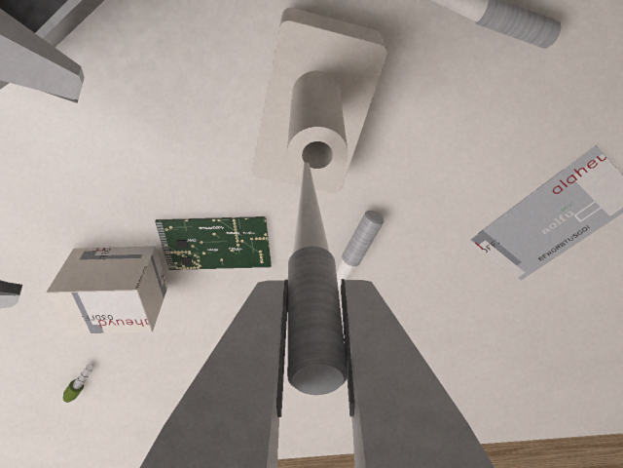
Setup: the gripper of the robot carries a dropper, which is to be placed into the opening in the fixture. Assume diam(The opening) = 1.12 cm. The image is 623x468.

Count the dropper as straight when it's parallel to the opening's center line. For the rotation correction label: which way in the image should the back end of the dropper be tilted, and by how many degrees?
Left, 2°

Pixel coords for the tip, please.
[306, 164]

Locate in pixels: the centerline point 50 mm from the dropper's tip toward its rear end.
[311, 257]

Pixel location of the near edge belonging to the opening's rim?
[317, 141]

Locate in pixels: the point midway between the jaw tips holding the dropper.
[314, 285]

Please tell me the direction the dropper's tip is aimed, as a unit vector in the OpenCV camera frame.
[-0.04, -0.62, 0.79]

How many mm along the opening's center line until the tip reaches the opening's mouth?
6 mm

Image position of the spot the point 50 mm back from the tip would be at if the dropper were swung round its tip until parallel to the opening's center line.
[304, 256]

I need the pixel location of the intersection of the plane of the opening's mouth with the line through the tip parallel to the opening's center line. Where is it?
[306, 156]
